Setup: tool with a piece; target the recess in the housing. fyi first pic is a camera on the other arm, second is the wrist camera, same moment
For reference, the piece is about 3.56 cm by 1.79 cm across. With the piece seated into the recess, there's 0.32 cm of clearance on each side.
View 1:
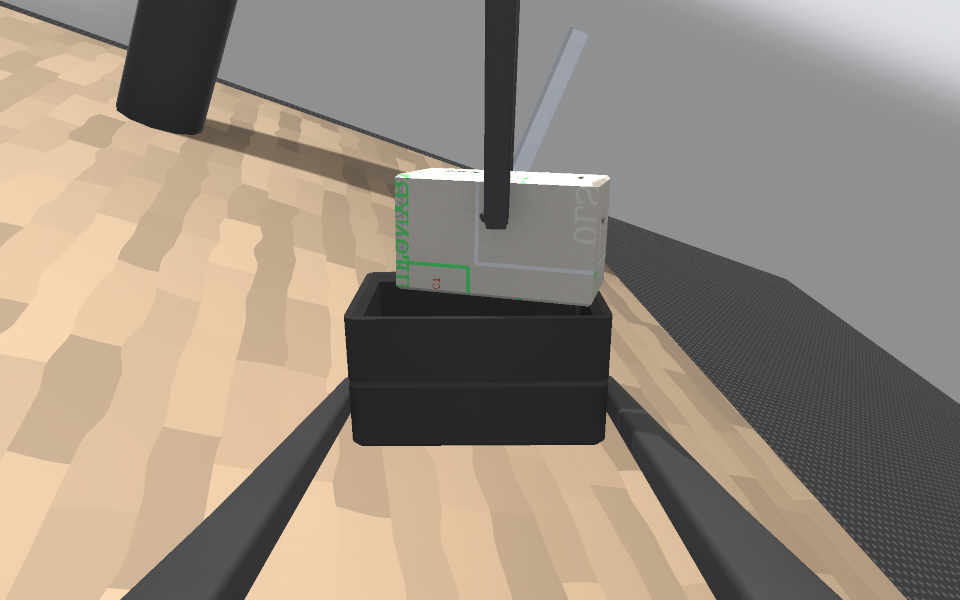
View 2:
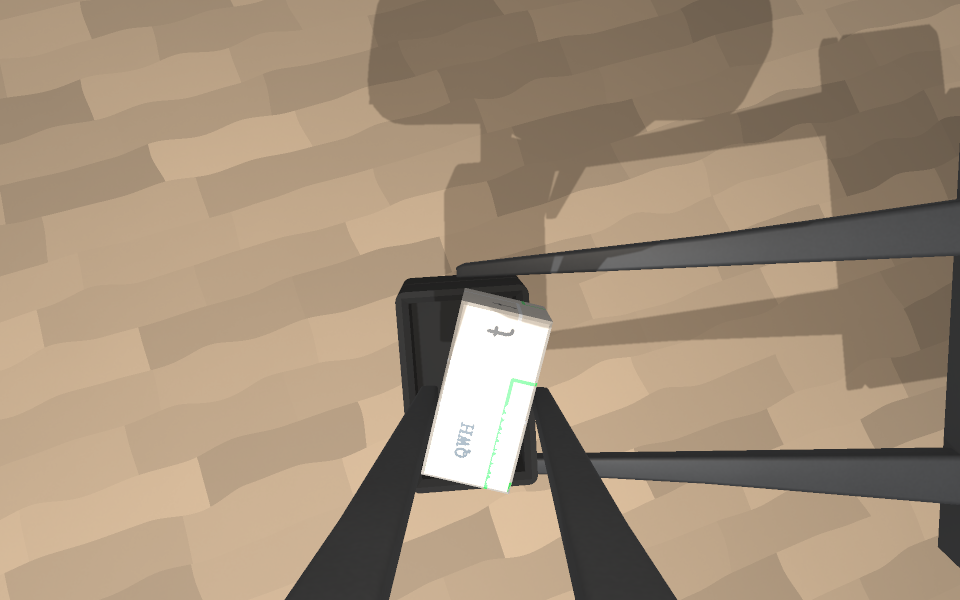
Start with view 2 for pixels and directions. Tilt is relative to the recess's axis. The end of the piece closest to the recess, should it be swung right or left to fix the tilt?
It should be swung left.
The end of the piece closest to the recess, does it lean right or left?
It leans right.
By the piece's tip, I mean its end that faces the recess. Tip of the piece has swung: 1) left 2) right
2
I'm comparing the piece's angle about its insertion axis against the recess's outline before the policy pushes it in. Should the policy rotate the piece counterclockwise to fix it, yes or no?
Yes.
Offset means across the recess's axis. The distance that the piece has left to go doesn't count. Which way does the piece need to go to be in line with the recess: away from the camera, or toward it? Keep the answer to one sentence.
It needs to go away from the camera.
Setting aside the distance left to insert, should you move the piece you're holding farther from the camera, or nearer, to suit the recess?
Farther
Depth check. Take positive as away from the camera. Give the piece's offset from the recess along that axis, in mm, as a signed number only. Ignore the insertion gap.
-4
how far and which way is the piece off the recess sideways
5 mm right
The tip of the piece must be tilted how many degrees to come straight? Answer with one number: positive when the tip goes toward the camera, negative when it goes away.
+2°
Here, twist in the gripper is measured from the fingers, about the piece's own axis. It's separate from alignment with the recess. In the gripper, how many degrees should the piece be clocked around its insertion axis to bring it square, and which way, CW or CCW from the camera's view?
13° CCW
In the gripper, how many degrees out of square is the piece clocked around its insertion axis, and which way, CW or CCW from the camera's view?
13° CW
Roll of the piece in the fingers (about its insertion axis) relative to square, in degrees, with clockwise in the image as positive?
13°
